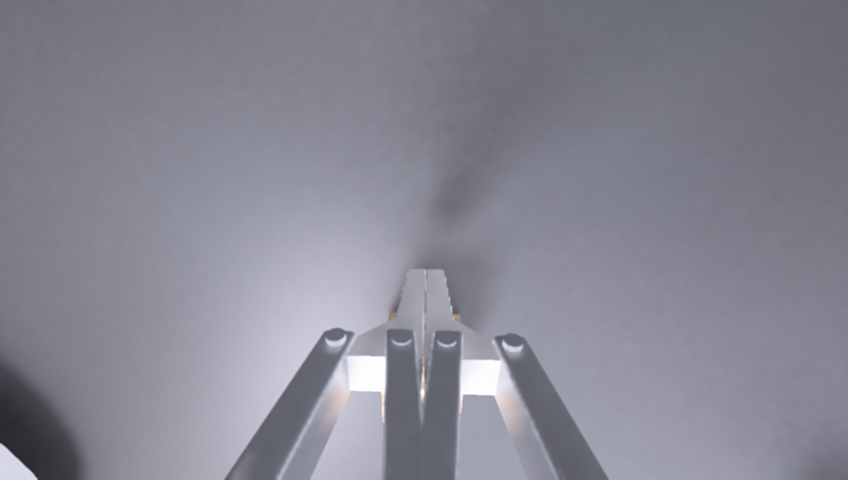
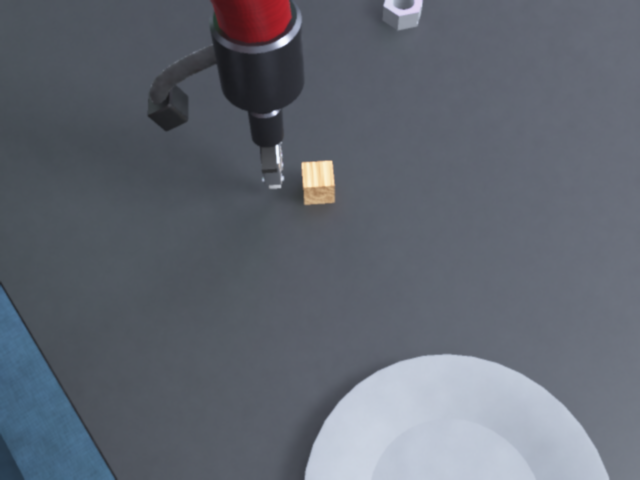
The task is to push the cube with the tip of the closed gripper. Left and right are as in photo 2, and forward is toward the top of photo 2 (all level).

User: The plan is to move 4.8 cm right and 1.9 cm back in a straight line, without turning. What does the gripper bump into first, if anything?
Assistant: The cube
